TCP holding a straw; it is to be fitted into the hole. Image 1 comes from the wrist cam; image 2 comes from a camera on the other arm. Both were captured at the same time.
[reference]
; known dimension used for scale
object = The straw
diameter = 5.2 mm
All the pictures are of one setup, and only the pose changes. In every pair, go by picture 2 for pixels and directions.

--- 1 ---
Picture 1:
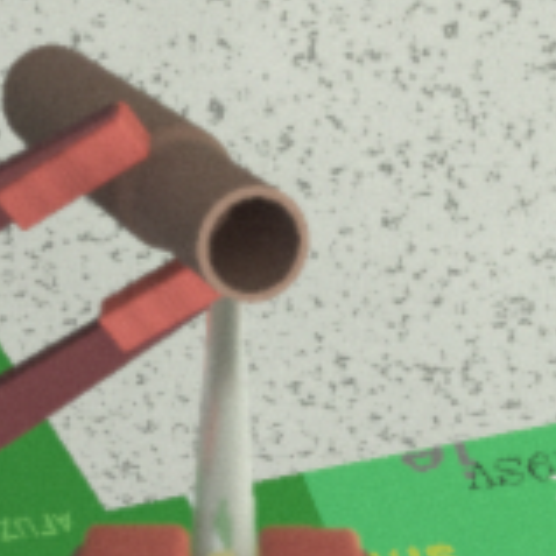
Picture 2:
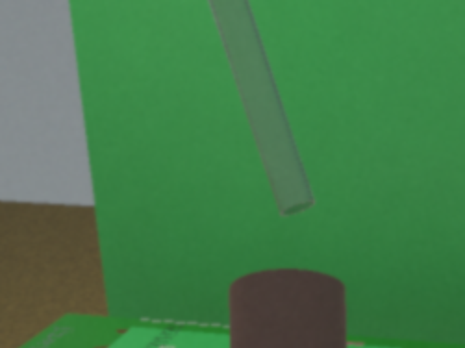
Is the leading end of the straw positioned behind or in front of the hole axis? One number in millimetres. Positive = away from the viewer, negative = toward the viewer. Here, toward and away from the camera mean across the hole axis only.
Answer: -10.3

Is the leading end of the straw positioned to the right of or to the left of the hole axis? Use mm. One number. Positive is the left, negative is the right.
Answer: -1.7

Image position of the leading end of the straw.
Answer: (297, 208)

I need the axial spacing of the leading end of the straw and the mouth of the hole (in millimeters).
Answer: 8.1

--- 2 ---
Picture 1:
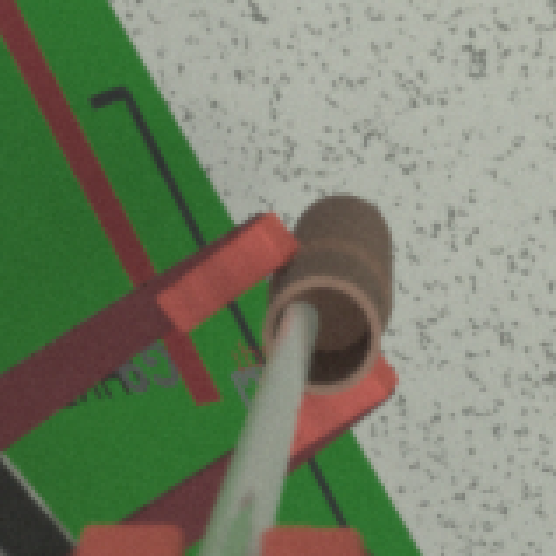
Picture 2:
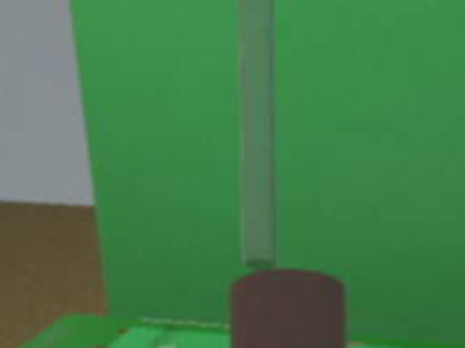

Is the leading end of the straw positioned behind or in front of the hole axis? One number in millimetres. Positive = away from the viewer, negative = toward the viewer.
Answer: -0.6

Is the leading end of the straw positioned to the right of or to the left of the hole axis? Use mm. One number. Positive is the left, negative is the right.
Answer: +4.0

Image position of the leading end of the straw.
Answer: (260, 265)

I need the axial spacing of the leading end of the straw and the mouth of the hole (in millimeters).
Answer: 3.7

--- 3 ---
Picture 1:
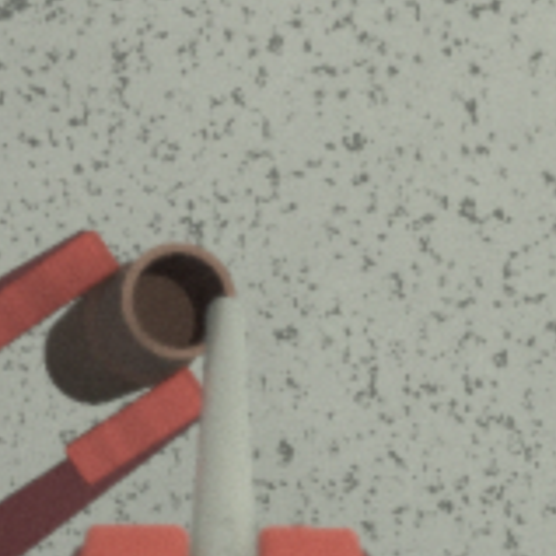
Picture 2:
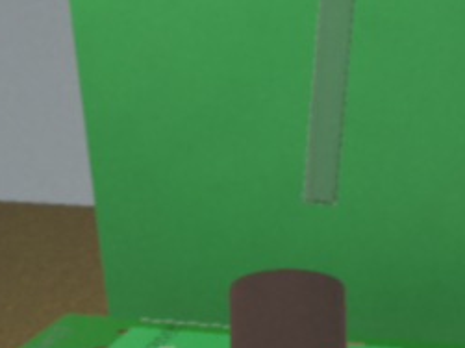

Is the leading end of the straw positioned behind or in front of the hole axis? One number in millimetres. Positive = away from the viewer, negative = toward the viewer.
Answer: +1.6

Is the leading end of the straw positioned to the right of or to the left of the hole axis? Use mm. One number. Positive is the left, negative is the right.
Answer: -5.1

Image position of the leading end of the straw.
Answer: (319, 201)

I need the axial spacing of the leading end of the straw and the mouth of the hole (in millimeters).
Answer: 14.6

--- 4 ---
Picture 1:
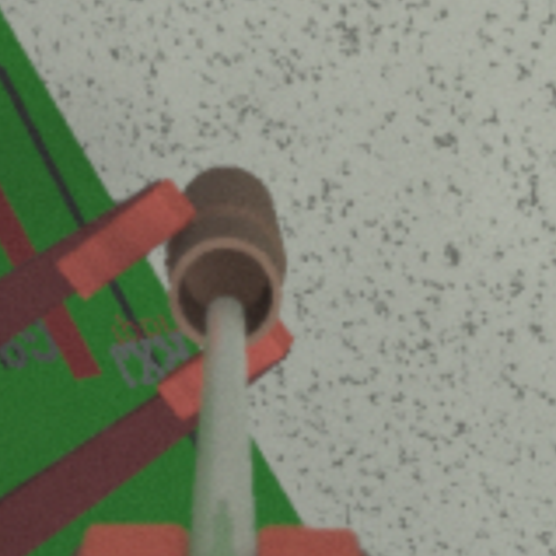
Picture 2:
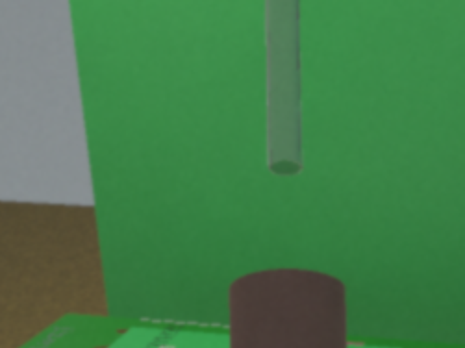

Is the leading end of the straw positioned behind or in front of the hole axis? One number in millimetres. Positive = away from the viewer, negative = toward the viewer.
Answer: 0.0

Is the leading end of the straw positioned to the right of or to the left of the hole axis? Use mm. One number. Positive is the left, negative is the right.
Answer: 0.0

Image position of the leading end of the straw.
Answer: (285, 167)

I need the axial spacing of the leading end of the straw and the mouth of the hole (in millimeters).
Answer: 19.1
